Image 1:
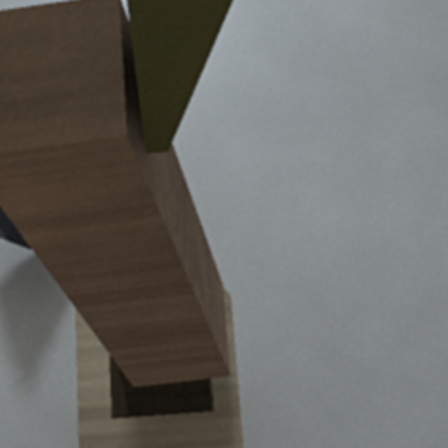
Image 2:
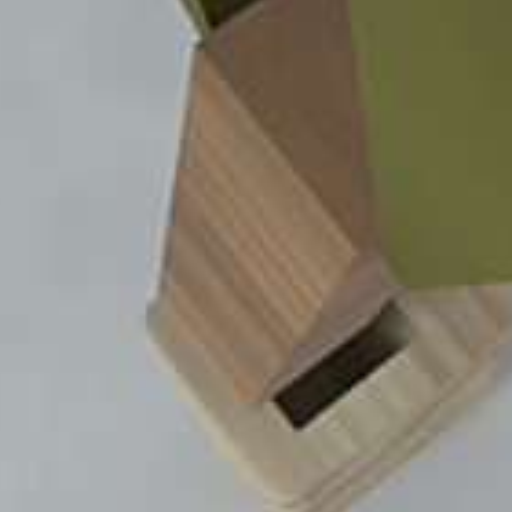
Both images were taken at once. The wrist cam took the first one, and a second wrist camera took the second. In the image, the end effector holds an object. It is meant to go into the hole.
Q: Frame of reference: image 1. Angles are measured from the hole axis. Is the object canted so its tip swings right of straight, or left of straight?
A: Right

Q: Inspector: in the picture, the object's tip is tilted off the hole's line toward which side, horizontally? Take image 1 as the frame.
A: Right

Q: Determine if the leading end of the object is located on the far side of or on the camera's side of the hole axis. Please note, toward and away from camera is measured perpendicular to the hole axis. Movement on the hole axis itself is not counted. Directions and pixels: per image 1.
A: far side

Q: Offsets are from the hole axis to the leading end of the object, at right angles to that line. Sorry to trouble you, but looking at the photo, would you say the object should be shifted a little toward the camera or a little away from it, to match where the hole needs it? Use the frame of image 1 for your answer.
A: toward

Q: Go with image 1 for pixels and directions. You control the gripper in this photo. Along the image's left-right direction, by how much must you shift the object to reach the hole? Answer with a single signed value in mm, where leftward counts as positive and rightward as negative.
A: +5 mm

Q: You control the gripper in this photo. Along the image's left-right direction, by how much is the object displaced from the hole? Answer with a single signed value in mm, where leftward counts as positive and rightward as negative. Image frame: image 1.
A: -5 mm

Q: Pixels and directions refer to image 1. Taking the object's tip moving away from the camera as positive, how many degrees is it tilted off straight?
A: 3°

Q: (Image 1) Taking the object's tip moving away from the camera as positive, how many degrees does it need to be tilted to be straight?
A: -3°
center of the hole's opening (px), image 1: [160, 367]
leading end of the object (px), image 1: [178, 335]
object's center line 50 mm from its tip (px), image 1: [133, 247]
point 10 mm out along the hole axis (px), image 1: [157, 350]
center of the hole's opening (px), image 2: [311, 322]
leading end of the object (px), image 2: [262, 308]
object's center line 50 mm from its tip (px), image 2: [300, 231]
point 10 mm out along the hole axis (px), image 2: [309, 306]
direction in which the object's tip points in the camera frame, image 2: [-0.15, 0.29, 0.95]
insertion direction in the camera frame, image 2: [-0.02, 0.35, 0.94]
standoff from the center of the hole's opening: 6 mm
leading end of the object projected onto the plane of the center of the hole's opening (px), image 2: [264, 318]
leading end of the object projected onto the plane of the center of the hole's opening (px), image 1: [179, 345]
